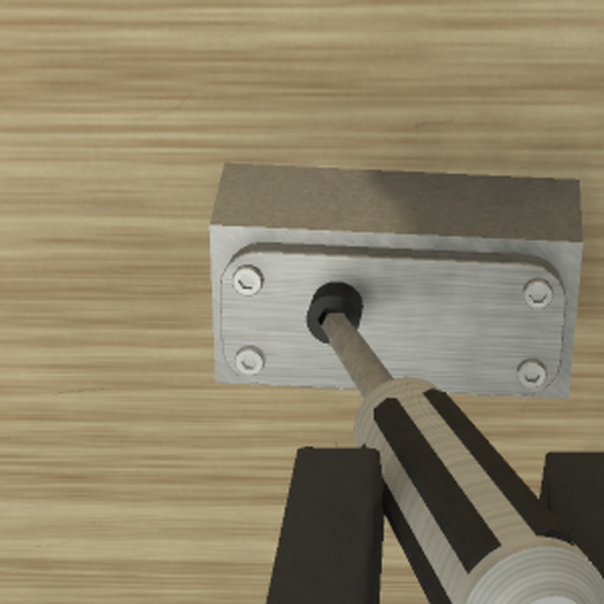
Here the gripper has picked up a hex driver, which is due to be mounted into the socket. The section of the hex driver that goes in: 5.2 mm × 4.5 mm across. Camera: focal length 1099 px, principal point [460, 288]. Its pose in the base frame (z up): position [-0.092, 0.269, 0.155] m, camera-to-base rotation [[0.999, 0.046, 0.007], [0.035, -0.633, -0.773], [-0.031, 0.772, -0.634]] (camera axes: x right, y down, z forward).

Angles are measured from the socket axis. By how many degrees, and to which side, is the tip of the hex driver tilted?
12° to the left
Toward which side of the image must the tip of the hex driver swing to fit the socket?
Right
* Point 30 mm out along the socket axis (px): [310, 395]
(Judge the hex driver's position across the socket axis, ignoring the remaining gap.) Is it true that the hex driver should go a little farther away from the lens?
Yes
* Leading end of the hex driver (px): [335, 325]
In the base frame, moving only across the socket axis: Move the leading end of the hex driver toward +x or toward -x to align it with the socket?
-x
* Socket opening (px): [332, 320]
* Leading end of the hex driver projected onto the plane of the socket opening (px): [337, 317]
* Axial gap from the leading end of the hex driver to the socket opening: 3.6 mm
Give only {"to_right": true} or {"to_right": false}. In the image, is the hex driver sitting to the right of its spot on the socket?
{"to_right": true}
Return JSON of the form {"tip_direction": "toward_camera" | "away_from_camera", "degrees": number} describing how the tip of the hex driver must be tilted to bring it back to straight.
{"tip_direction": "toward_camera", "degrees": 14}
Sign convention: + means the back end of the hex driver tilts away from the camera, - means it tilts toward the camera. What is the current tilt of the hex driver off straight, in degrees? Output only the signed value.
-14
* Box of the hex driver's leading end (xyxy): [321, 312, 349, 337]
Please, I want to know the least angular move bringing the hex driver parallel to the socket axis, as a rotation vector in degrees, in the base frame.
[10, -14, 8]
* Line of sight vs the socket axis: 24°
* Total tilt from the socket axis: 18°
